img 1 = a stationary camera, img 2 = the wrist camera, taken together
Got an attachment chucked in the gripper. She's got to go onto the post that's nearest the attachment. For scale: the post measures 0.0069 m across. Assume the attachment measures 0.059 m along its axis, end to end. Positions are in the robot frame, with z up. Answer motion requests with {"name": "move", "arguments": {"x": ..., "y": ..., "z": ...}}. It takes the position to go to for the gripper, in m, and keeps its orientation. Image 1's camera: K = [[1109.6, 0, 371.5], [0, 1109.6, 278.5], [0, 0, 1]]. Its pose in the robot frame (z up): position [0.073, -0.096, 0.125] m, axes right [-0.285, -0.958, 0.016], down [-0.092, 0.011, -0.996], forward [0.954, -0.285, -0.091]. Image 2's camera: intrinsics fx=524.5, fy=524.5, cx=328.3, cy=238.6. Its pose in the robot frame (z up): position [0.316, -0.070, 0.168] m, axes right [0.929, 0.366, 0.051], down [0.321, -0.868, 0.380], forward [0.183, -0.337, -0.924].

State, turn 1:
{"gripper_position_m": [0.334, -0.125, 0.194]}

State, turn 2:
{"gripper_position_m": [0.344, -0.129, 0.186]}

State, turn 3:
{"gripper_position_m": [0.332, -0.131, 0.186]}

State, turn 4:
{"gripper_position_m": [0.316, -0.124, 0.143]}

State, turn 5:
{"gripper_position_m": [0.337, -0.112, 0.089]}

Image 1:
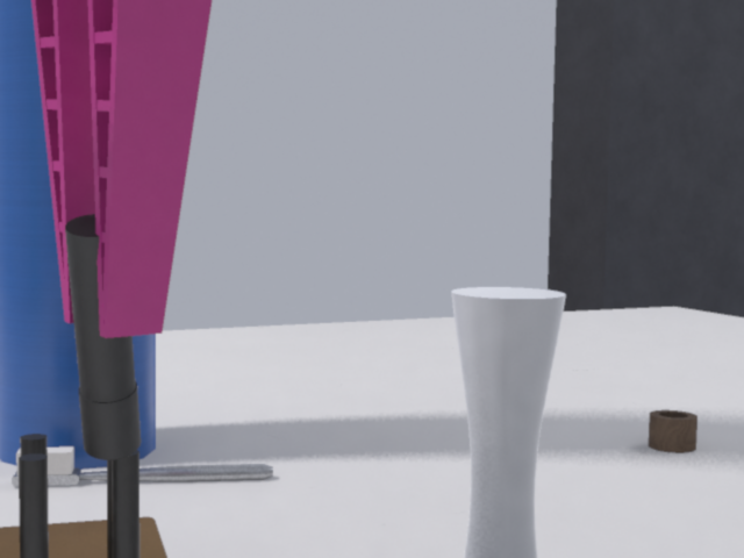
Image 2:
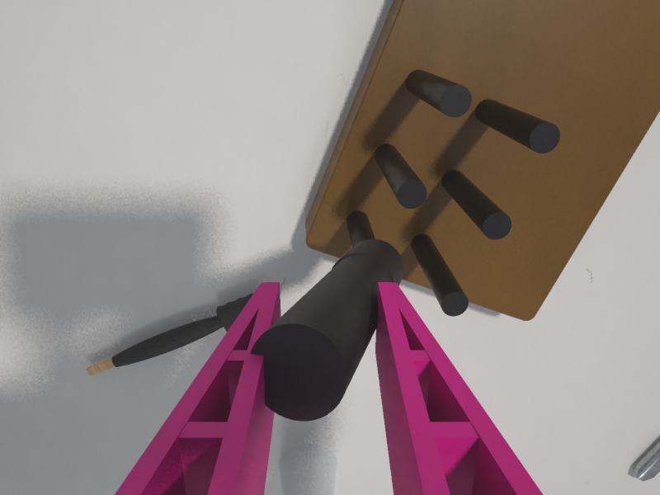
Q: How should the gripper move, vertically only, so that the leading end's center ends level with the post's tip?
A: {"name": "move", "arguments": {"x": 0.337, "y": -0.112, "z": 0.086}}

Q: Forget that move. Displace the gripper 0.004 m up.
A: {"name": "move", "arguments": {"x": 0.337, "y": -0.112, "z": 0.093}}

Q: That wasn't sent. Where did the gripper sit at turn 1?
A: [0.334, -0.125, 0.194]

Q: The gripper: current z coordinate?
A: 0.089
